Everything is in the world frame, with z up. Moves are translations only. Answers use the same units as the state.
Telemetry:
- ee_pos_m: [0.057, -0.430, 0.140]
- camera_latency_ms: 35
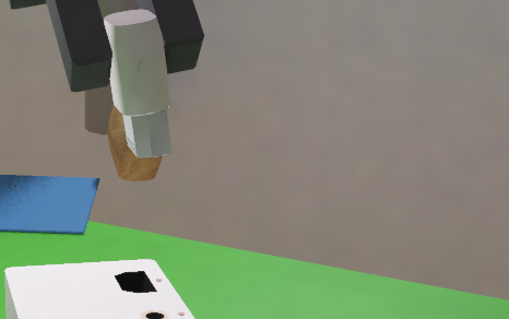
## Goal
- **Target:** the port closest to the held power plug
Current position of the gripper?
[0.057, -0.430, 0.140]
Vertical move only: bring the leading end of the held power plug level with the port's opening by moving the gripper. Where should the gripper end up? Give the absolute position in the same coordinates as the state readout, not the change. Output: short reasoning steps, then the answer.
Now at [0.057, -0.430, 0.140]
Move by [0.000, 0.000, -0.047]
x: 0.057 + 0.000 = 0.057
y: -0.430 + 0.000 = -0.430
z: 0.140 - 0.047 = 0.093
Answer: [0.057, -0.430, 0.093]
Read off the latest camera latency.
35 ms
